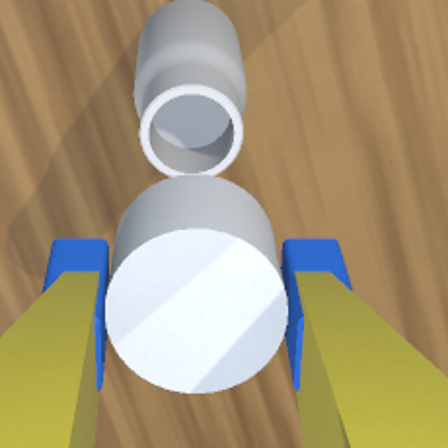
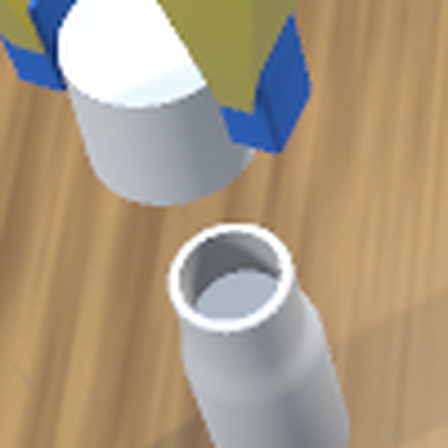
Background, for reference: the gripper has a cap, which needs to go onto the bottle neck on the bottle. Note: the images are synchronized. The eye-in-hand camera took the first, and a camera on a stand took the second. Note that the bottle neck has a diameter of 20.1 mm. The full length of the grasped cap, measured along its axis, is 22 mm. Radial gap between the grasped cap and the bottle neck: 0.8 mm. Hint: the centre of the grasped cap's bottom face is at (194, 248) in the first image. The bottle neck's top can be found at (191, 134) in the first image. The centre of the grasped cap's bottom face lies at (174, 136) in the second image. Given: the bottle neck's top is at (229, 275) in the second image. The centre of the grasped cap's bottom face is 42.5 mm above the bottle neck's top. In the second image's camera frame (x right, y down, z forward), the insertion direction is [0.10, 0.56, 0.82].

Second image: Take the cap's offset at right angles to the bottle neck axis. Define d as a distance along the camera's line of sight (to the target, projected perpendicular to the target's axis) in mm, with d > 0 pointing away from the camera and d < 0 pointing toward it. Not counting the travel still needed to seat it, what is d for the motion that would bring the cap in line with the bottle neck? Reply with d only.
1.5

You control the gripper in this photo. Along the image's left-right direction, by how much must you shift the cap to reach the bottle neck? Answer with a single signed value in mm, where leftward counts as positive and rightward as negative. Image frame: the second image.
-1.3 mm

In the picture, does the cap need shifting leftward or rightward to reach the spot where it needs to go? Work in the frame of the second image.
It needs shifting rightward.

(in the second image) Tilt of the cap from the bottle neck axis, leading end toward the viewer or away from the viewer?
Toward

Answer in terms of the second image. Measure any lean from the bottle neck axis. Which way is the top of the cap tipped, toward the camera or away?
away

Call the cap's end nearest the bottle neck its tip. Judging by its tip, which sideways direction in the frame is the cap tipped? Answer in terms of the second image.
Left

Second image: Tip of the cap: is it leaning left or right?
Left.
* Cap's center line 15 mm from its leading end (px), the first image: (195, 290)
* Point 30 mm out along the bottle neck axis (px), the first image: (193, 202)
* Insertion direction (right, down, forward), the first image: [0.01, -0.41, 0.91]
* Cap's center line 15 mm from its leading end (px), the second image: (157, 68)
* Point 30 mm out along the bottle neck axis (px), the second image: (195, 173)
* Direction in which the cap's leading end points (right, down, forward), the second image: [0.08, 0.62, 0.78]
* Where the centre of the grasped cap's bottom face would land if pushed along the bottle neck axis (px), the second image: (224, 285)
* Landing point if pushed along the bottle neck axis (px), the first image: (191, 143)

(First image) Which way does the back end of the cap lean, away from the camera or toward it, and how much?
Toward the camera, 5 degrees.

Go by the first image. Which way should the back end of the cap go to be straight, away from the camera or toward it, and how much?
Away from the camera, 5 degrees.
